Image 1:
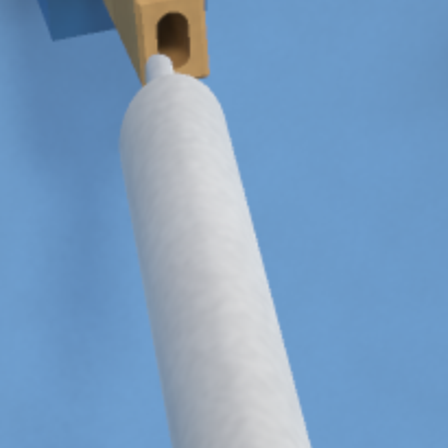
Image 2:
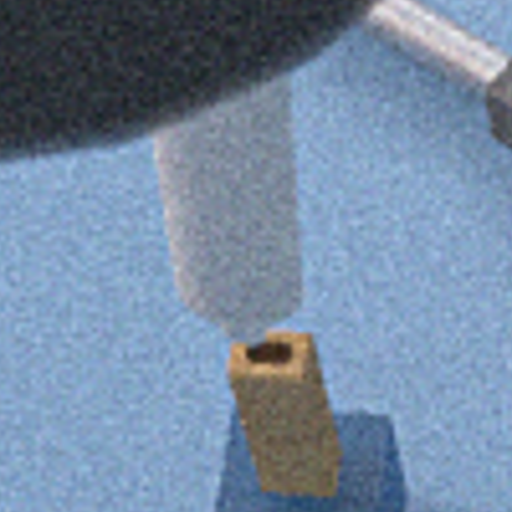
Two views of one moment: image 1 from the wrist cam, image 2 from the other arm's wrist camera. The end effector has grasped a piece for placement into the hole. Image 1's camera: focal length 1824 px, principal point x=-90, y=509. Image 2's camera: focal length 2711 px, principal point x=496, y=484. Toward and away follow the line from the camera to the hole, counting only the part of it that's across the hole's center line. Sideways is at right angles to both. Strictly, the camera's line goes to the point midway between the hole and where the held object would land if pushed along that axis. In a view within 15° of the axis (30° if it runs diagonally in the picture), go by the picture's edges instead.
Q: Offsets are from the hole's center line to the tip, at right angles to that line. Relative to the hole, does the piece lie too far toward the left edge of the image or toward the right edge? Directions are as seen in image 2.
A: It lies too far toward the left edge.

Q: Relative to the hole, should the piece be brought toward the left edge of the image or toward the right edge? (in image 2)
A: It should be brought toward the right edge.

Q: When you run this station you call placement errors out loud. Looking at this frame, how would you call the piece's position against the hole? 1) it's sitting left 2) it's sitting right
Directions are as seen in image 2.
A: 1

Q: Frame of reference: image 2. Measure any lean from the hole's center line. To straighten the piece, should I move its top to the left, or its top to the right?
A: Top to the left

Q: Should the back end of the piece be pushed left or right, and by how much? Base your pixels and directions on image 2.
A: Left, 4°

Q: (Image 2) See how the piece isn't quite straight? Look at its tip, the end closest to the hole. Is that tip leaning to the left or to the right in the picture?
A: Left

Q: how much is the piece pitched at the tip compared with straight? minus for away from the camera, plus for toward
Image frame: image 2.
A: -7°

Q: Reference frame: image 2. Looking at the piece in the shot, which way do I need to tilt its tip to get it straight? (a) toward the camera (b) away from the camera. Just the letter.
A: a

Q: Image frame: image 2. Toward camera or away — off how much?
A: 1.8 mm toward the camera.
